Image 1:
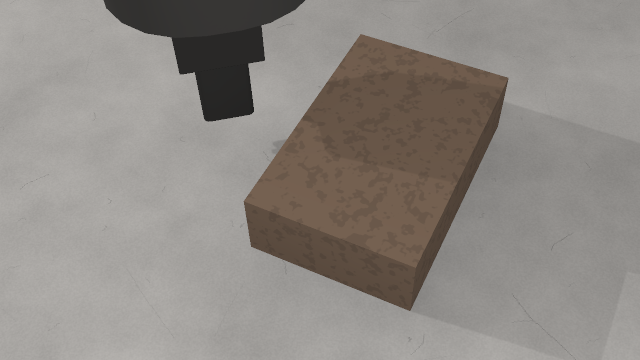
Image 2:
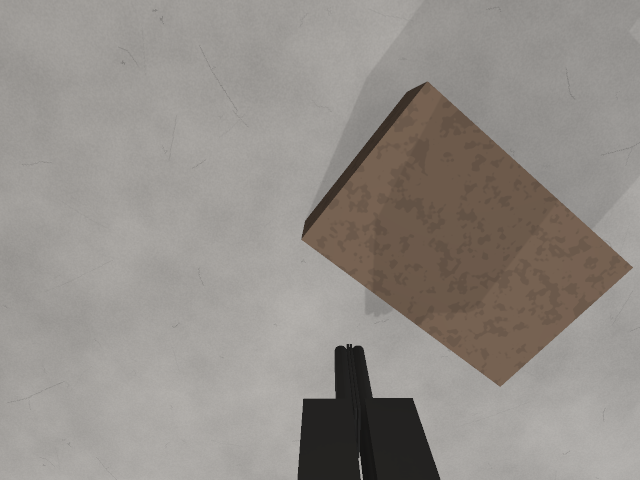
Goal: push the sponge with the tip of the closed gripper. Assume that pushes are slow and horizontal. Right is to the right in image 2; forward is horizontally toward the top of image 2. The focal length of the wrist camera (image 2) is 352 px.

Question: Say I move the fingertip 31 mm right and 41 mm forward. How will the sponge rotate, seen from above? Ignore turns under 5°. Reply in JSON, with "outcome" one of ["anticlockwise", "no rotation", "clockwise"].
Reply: {"outcome": "no rotation"}

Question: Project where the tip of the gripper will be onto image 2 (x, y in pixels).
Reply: (429, 276)
